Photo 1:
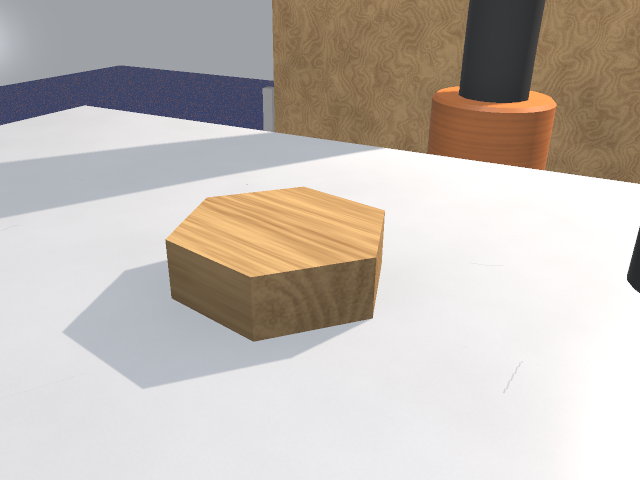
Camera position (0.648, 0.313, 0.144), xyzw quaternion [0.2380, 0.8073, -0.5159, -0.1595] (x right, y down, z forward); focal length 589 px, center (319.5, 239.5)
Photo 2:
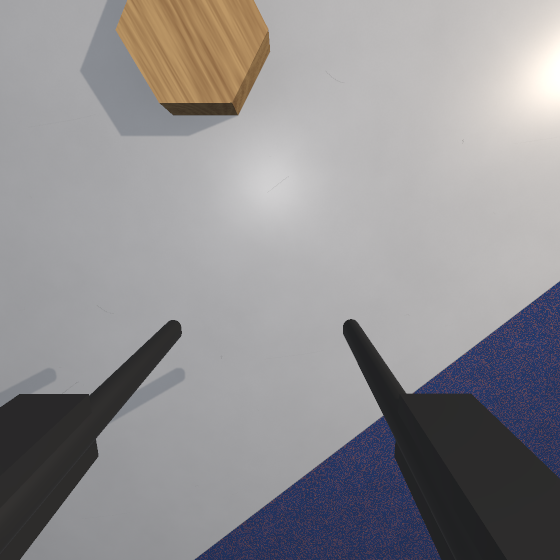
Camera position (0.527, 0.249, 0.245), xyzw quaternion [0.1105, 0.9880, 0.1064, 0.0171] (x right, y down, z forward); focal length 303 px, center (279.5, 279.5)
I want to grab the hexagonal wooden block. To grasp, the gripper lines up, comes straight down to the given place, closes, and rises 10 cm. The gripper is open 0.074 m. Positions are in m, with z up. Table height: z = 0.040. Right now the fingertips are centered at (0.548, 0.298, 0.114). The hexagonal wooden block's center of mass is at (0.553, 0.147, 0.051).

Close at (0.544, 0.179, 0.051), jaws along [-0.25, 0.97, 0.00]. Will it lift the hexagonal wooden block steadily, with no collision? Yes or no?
No
